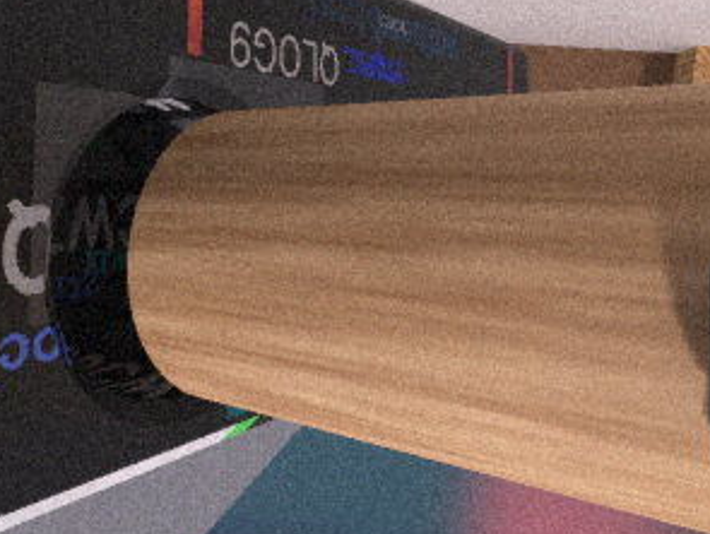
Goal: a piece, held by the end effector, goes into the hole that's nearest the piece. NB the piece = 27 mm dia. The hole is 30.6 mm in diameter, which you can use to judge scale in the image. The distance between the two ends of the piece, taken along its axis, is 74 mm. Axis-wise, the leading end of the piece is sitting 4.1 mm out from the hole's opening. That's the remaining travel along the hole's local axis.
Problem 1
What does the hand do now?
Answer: It's lined up and straight, so guide it straight in.

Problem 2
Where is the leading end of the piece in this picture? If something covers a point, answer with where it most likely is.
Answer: [222, 250]

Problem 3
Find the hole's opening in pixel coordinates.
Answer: [192, 247]

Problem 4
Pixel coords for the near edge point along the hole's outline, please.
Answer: [64, 235]

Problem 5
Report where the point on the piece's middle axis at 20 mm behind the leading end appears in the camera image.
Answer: [405, 267]

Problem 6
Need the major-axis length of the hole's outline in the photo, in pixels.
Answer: 310

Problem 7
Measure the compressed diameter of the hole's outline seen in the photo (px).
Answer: 219

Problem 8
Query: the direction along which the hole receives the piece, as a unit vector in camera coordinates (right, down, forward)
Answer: [-0.80, 0.02, 0.60]

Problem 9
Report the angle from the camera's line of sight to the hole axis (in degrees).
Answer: 45

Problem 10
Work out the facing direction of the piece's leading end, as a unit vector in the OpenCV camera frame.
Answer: [-0.80, 0.02, 0.60]

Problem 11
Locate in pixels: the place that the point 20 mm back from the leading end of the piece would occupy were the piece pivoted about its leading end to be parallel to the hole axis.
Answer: [405, 267]

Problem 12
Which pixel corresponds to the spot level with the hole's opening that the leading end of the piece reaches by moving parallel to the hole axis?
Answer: [192, 247]
